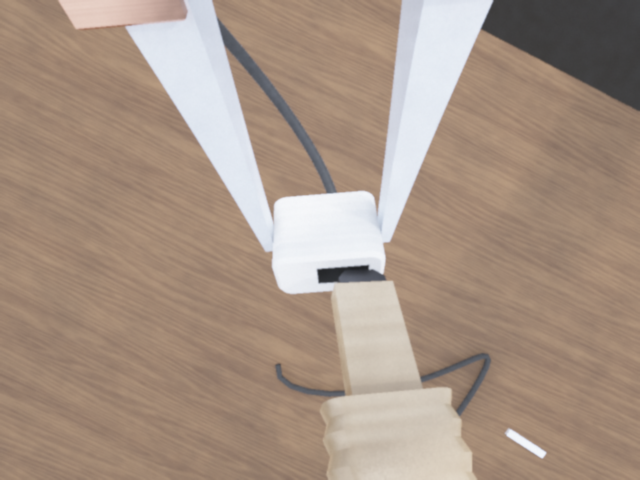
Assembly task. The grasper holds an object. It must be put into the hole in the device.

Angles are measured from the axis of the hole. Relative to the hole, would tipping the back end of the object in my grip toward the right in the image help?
No
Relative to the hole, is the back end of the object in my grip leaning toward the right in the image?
Yes
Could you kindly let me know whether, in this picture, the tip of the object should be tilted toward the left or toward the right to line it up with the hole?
The tip should be tilted toward the right.
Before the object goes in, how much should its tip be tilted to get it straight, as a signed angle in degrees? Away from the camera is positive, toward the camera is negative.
-2°
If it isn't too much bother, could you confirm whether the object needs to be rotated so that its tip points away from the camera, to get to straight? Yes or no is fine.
No
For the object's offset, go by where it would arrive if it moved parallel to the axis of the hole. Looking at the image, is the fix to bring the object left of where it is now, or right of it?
The fix is to bring it left.
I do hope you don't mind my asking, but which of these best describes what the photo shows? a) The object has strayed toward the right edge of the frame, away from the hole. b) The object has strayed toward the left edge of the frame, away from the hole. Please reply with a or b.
a
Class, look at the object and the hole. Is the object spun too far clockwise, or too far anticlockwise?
clockwise
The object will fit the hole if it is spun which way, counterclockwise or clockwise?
counterclockwise
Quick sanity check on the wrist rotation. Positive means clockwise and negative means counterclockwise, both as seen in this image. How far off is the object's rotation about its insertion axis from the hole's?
9°
